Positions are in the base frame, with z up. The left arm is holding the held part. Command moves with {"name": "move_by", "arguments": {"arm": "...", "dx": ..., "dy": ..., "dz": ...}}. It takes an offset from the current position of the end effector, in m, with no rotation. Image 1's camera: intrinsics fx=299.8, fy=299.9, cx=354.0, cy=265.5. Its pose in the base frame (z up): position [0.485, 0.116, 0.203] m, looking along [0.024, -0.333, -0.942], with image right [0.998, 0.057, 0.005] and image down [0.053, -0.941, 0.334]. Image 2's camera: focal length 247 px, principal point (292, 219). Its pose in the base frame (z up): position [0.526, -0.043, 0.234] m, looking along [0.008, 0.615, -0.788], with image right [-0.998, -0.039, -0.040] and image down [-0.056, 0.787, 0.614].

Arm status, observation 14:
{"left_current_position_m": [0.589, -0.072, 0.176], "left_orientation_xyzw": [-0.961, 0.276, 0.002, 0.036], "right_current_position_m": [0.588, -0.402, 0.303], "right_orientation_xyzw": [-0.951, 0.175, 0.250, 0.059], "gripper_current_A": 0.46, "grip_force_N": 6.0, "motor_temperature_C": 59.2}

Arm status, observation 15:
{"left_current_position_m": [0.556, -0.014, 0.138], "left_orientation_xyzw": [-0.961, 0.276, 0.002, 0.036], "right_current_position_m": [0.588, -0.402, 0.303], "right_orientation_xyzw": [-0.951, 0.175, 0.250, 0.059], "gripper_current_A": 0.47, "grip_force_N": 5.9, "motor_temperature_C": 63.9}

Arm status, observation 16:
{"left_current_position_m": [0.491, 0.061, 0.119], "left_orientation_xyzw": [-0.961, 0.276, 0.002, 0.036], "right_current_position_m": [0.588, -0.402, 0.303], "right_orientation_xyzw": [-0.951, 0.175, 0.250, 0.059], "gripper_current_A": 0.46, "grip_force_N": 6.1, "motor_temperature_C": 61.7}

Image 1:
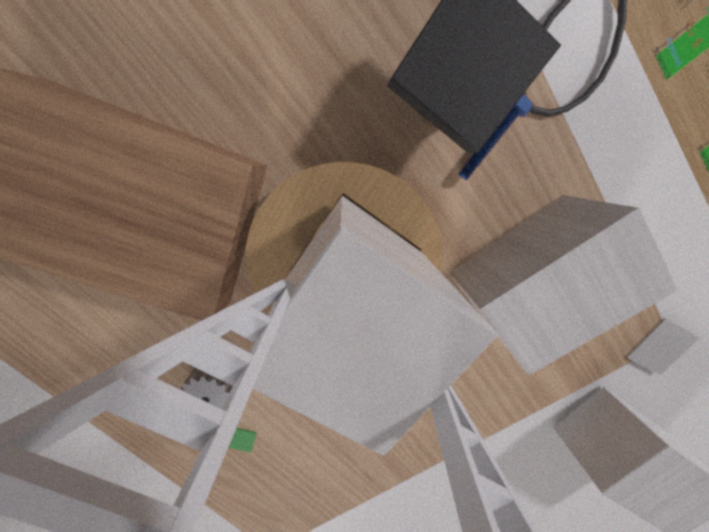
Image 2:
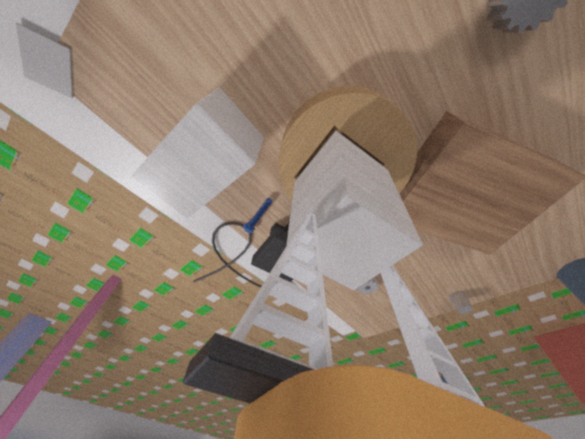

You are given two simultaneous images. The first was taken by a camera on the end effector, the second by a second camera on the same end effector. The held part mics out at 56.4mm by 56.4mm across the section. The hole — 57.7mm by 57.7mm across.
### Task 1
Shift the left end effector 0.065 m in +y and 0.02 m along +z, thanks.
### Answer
{"name": "move_by", "arguments": {"arm": "left", "dx": 0.000, "dy": 0.065, "dz": 0.020}}
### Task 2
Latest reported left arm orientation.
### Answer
[-0.961, 0.276, 0.002, 0.036]
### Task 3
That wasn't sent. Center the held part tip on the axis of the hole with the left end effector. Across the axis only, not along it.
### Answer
{"name": "move_by", "arguments": {"arm": "left", "dx": 0.000, "dy": 0.000, "dz": 0.000}}
